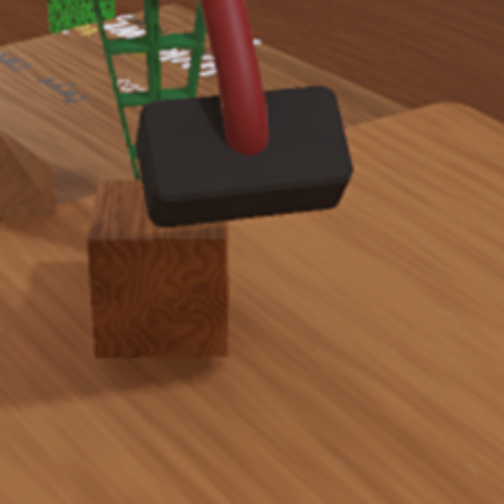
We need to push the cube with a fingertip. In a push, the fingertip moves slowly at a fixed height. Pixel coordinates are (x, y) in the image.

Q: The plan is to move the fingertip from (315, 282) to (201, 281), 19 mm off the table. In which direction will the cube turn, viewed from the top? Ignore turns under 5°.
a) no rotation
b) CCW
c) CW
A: a
